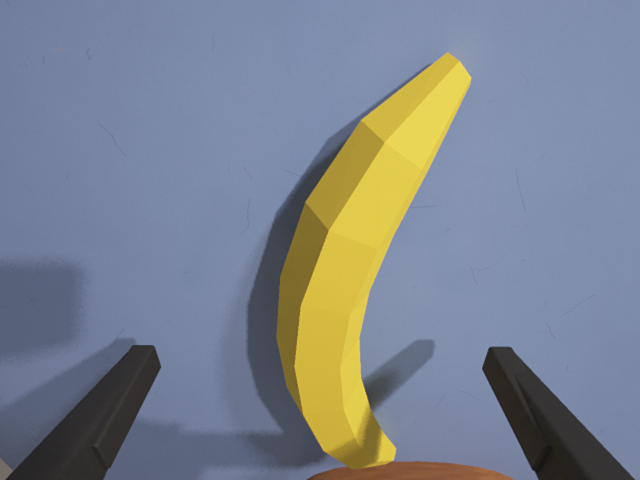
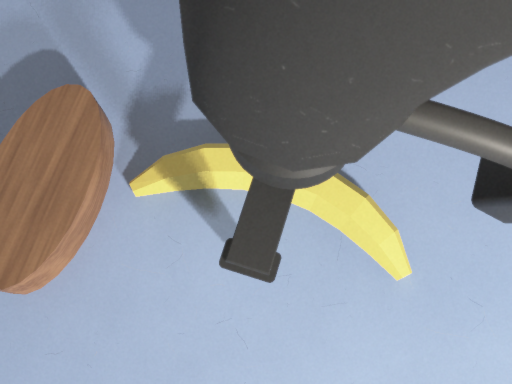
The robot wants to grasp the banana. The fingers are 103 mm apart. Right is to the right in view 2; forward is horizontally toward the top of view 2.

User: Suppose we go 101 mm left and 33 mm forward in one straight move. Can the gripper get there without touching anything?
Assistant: No
